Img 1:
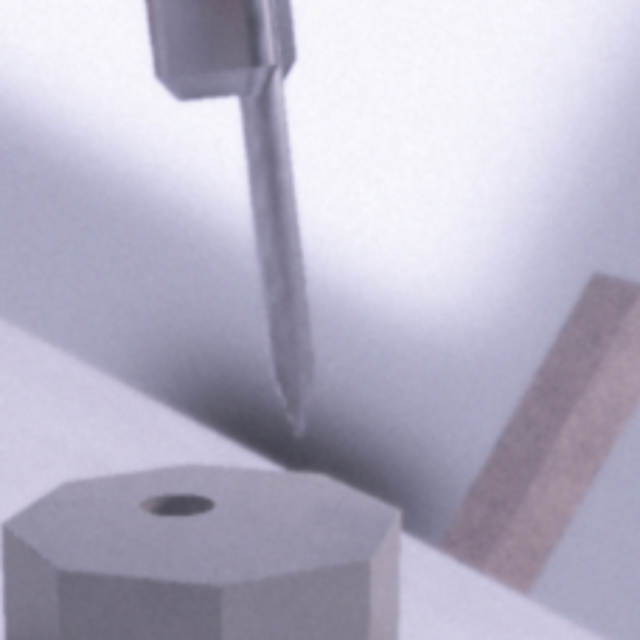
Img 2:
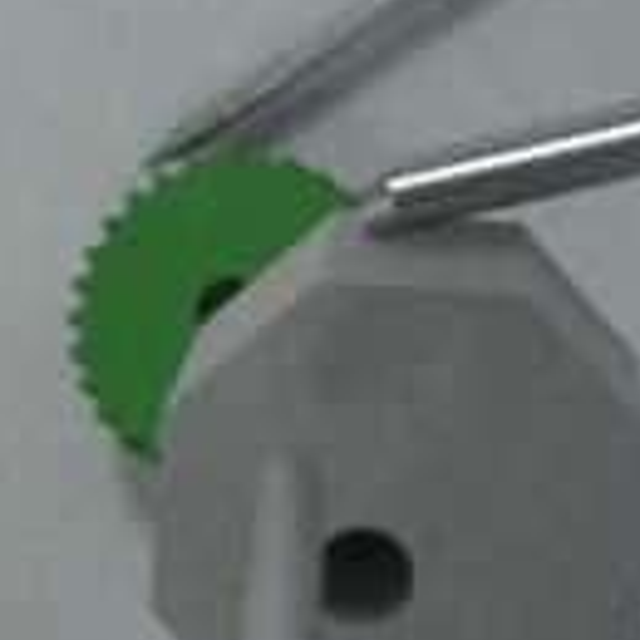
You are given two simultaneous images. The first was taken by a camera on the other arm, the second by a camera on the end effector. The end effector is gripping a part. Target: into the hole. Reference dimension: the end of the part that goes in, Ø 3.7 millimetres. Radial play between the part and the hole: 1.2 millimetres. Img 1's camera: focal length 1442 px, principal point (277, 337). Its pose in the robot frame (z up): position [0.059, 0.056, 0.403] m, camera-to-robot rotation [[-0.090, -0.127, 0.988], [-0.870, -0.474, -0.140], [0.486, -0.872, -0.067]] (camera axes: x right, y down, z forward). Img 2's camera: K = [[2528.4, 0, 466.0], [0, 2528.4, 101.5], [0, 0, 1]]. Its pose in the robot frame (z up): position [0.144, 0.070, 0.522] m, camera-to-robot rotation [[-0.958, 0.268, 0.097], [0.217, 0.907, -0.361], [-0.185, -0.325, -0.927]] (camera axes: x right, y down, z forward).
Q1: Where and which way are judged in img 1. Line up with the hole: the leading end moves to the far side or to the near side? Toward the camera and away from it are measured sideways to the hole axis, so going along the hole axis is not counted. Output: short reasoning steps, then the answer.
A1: Img 1: leading end at (299, 435), hole at (177, 505)
Img 2: leading end at (289, 448), hole at (362, 577)
Let g be the gap along the axis, d the offset away from img 1's camera, and s the offset to the right in img 1
s ≈ 9.8 mm
In img 1 it looks 5.3 mm out along the axis: 0.96 g + 0.29 d - 0.01 s = 5.3
In img 2 it looks -4.9 mm across the axis (right is positive): -0.94 d - 0.35 s = -4.9
Solving: g = 5.2 mm, d = 1.6 mm
So: Near side
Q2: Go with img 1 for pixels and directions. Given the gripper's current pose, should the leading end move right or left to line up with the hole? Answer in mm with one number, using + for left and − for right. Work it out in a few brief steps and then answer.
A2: Leading end at (299, 435), hole at (177, 505)
Gap along the axis ≈ 5.2 mm
Pushed straight in, it lands at (299, 498)
Its miss has a component of 122.2 px right
Scale that way ≈ 12.5 px/mm
Offset = 122.2 / 12.5 = 9.8 mm
So: 9.8
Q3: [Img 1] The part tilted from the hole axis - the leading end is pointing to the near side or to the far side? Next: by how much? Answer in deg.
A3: Far side, 2 degrees
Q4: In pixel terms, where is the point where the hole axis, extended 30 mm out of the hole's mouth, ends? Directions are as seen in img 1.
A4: (173, 121)
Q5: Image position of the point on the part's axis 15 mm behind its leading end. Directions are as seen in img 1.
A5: (278, 250)
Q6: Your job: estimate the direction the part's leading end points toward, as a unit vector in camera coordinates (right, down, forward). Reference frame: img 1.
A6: [0.11, 0.97, 0.21]
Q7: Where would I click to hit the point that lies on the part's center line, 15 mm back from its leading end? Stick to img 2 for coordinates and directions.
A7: (284, 564)
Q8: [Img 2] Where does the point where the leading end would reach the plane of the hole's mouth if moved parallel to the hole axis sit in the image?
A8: (296, 423)
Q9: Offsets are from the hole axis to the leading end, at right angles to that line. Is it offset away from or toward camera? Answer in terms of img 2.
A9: Toward
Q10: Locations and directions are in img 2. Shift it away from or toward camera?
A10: Away
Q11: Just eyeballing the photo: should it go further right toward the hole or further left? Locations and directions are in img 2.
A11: It should go further right.
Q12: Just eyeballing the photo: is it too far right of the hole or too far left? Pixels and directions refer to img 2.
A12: It's too far left.
